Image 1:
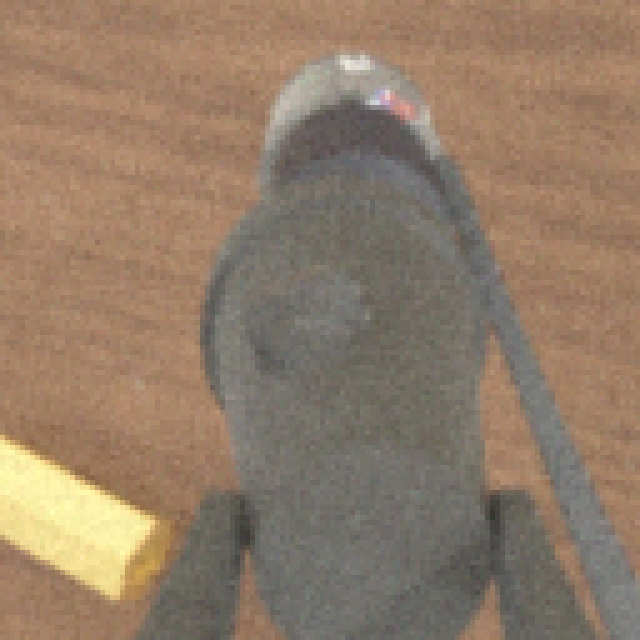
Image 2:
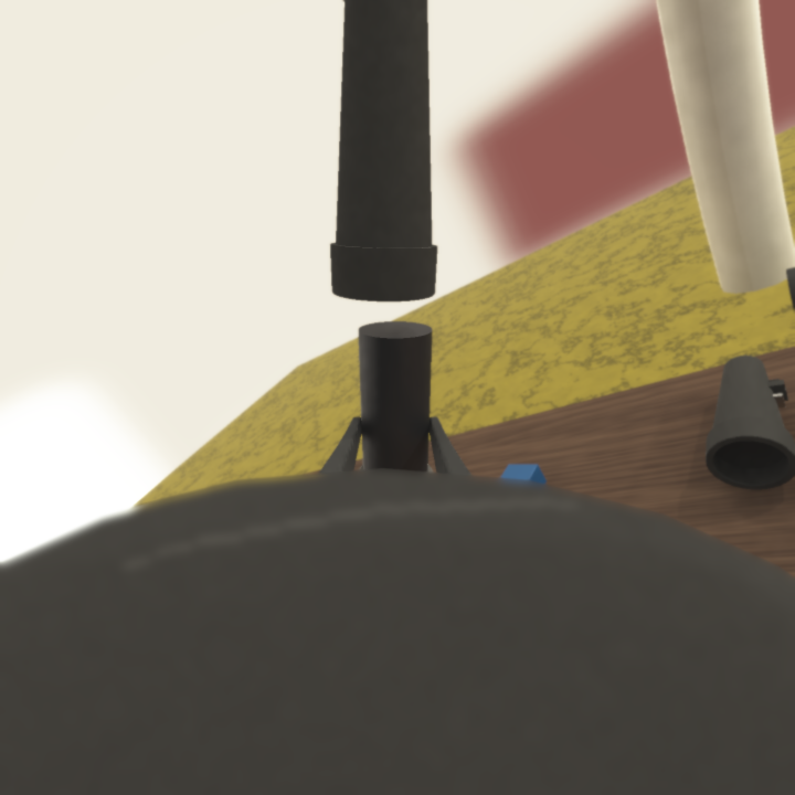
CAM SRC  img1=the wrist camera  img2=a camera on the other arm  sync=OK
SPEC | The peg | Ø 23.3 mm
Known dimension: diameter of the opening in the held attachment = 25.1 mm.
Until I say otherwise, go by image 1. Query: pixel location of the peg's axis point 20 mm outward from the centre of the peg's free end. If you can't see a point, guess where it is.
(359, 287)

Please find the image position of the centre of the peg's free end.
(357, 251)

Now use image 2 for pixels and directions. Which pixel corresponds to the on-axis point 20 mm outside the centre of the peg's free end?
(395, 261)

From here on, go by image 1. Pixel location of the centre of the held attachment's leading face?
(341, 309)

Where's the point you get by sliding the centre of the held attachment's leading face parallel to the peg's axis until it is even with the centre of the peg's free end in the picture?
(340, 287)

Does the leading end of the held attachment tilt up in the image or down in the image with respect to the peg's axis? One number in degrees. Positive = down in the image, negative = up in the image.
-1

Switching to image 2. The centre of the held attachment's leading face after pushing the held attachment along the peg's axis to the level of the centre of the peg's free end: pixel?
(384, 331)

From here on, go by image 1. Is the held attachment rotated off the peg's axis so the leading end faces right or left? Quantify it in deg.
2° left

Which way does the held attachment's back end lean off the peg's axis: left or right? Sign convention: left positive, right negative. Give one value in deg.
-2

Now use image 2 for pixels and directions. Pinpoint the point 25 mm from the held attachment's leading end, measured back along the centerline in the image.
(384, 198)

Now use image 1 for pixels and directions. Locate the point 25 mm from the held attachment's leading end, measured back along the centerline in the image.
(348, 367)

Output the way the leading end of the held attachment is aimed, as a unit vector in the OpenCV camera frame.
[-0.05, -0.27, 0.96]

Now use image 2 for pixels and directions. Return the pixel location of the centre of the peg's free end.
(395, 329)

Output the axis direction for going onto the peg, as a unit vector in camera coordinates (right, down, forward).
[0.00, 0.92, 0.38]

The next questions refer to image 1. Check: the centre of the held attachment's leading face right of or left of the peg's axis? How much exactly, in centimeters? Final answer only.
0.19 cm left

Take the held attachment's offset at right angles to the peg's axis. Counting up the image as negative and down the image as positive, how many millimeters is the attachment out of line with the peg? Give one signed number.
+4.3 mm

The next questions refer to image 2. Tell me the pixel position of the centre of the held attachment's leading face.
(383, 292)

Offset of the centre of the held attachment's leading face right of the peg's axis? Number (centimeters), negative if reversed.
-0.34
